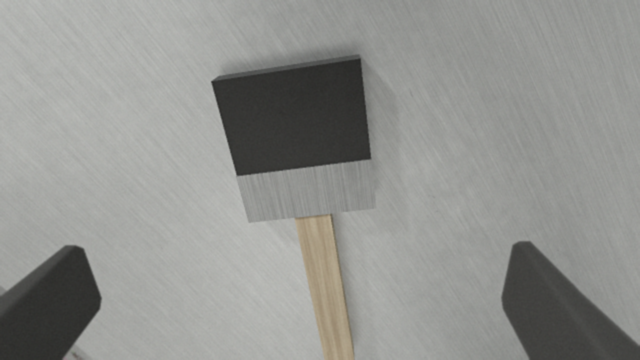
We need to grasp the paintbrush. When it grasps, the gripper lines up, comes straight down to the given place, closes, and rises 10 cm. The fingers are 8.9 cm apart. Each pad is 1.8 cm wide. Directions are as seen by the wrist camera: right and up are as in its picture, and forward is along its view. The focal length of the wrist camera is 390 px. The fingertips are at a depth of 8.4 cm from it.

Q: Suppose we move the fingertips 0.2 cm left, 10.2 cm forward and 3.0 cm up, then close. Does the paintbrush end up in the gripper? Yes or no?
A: Yes

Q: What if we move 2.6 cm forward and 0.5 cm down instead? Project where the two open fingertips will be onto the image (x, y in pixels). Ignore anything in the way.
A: [146, 271] and [461, 269]

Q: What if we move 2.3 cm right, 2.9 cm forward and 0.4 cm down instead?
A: [226, 263] and [537, 261]

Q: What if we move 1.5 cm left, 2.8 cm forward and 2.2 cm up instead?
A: [98, 176] and [407, 171]

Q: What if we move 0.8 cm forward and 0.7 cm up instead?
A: [112, 235] and [489, 232]
